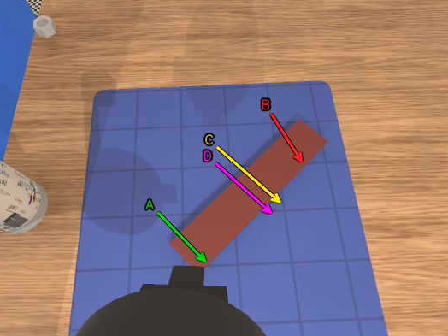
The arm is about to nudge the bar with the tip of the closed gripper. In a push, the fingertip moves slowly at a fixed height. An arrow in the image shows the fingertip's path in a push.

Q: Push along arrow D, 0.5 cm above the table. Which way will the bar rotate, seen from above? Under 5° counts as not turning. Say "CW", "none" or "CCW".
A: CCW
